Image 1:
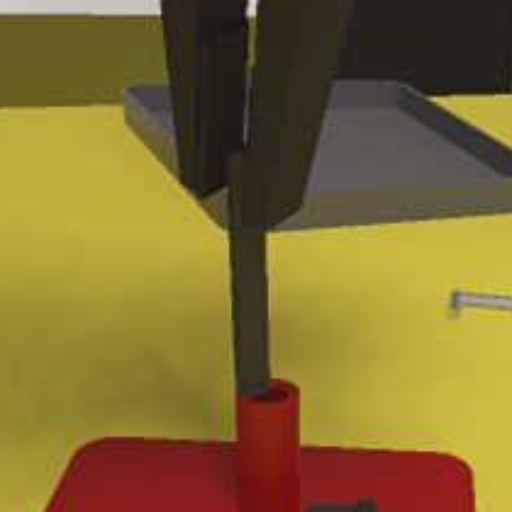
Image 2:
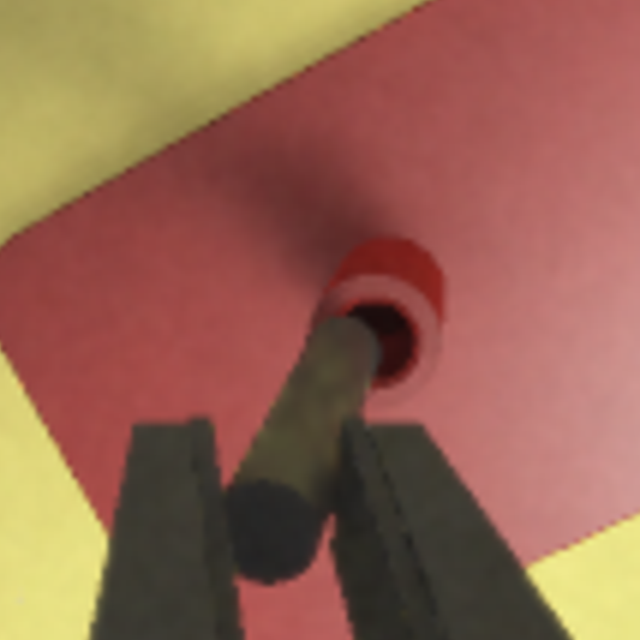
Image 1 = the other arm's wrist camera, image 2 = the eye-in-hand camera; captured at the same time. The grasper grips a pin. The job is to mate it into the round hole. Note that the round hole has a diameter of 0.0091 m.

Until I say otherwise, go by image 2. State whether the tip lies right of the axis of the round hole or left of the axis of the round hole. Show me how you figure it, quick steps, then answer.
Tip at [342, 352], round hole at [373, 342]
Gap along the axis ≈ 0.2 mm
Pushed straight in, it lands at [342, 351]
Its miss has a component of 30.5 px left
Scale that way ≈ 8.89 px/mm
Offset = 30.5 / 8.89 = 3.4 mm
Answer: left
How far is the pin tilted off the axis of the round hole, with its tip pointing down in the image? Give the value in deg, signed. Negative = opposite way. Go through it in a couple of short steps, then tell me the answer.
Tip at [342, 352]
50 mm back along its center line: [281, 495]
If it were straight, that would be at [285, 488]
The difference has a component of 7.7 px down in the image
At about 12.13 px/mm, that's 7.7 / 12.13 = 0.6 mm
Its rear end leans asin(0.6 / 50) = 1° that way, so its tip points up in the image
Answer: -1
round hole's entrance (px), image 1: [267, 392]
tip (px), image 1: [253, 389]
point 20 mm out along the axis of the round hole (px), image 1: [266, 315]
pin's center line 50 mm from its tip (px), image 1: [245, 186]
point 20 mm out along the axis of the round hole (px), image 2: [360, 385]
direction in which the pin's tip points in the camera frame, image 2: [0.26, -0.24, 0.94]
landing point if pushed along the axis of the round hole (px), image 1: [253, 389]
